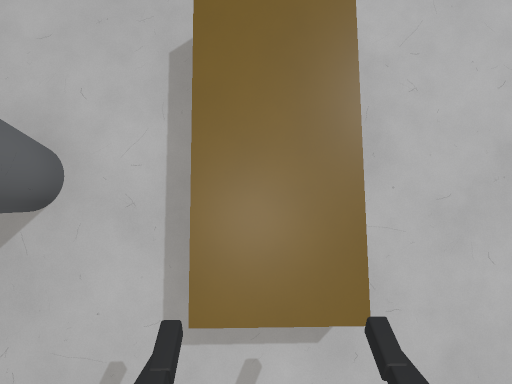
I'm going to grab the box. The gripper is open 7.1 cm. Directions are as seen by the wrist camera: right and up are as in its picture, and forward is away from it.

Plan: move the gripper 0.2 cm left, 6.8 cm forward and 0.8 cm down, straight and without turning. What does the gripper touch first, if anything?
The box

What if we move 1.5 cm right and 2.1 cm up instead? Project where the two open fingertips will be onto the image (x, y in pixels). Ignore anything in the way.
(221, 273) and (403, 270)

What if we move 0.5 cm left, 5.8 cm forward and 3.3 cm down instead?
(195, 345) and (323, 343)

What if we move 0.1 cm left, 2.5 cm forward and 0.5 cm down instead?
(193, 315) and (346, 312)

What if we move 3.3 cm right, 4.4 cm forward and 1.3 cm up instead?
(264, 268) and (400, 266)

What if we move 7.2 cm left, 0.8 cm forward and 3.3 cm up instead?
(9, 237) and (184, 235)

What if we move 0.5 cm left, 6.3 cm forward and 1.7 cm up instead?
(196, 252) and (320, 251)

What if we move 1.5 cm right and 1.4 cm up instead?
(220, 290) and (402, 288)
